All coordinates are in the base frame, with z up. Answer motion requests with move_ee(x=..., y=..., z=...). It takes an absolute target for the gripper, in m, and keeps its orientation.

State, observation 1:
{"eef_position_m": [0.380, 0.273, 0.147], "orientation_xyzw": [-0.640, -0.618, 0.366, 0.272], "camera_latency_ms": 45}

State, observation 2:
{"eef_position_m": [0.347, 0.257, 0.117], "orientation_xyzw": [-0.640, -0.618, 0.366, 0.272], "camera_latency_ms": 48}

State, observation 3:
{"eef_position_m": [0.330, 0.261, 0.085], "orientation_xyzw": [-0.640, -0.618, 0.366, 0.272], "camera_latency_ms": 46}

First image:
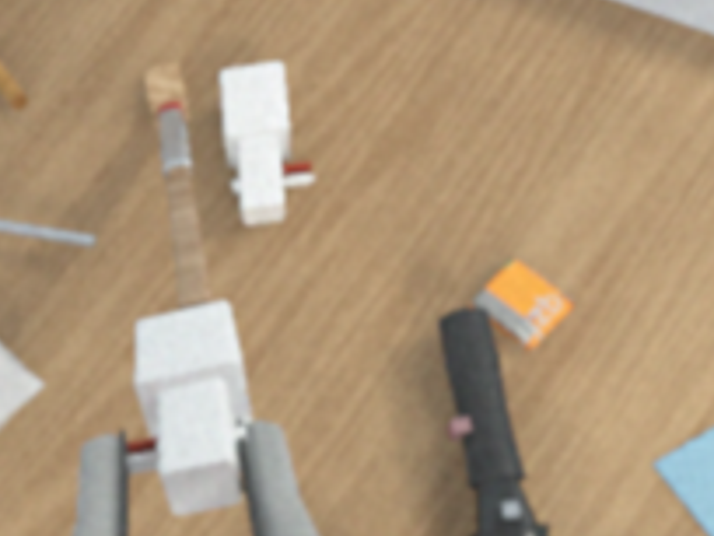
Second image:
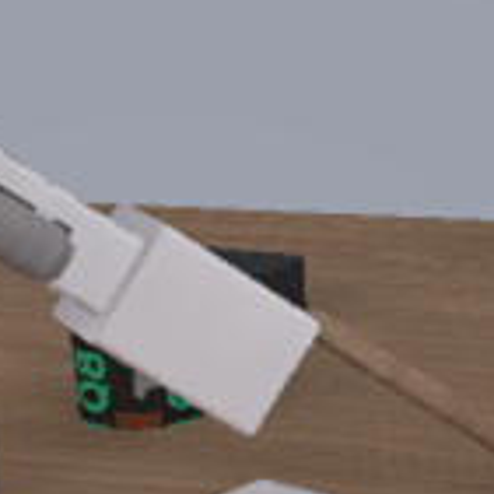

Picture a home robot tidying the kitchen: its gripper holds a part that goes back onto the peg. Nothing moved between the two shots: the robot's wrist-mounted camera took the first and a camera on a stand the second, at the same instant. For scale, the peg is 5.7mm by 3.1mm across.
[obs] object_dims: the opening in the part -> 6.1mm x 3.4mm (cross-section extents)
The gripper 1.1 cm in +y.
move_ee(x=0.330, y=0.272, z=0.085)
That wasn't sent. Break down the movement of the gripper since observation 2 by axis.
[-0.017, 0.004, -0.032]
